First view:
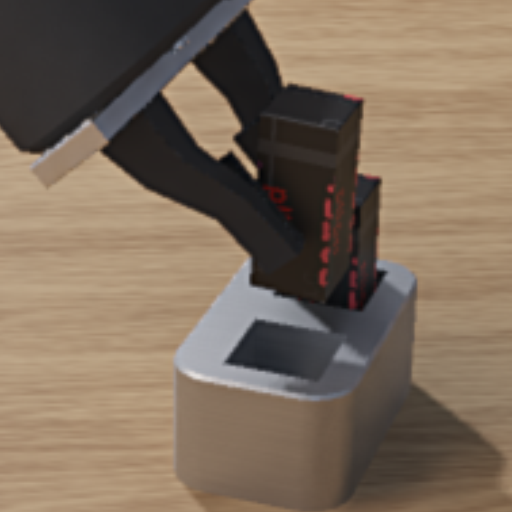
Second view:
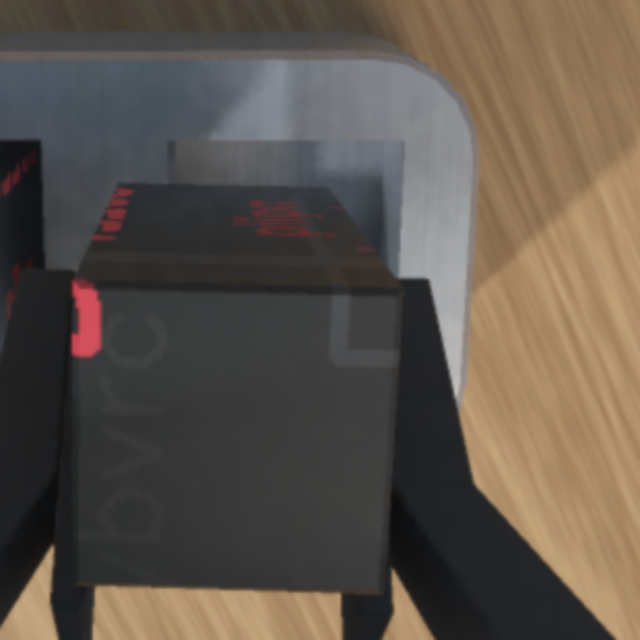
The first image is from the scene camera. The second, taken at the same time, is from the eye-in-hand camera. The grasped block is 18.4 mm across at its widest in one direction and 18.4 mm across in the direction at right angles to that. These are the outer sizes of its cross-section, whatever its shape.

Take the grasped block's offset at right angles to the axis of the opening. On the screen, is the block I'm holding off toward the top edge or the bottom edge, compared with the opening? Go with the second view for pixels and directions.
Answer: top
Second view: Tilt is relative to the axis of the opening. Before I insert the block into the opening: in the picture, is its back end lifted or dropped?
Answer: Lifted
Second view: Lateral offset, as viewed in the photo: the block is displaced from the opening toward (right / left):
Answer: Left
